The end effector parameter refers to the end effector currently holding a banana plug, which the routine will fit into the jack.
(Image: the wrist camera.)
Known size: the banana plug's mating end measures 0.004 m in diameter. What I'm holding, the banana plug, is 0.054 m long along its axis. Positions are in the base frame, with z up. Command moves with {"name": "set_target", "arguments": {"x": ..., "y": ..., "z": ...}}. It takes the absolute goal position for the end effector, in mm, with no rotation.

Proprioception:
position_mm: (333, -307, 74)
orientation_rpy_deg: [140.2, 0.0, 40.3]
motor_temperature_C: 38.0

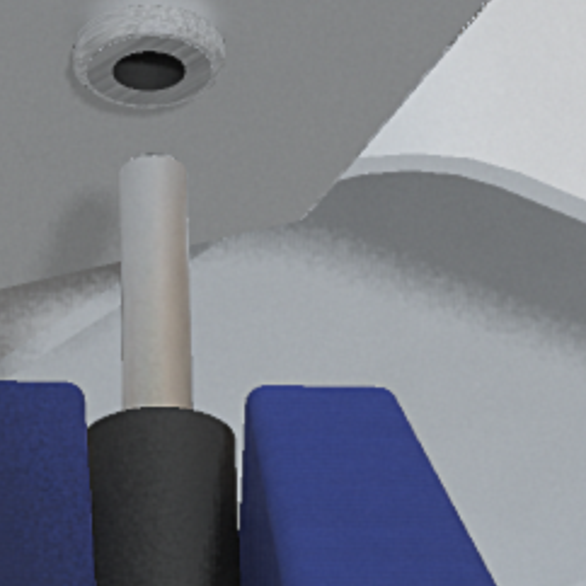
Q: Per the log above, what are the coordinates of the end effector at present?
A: (333, -307, 74)
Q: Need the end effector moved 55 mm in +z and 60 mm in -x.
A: {"name": "set_target", "arguments": {"x": 273, "y": -307, "z": 129}}
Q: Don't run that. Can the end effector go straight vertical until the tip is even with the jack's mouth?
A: {"name": "set_target", "arguments": {"x": 333, "y": -307, "z": 67}}
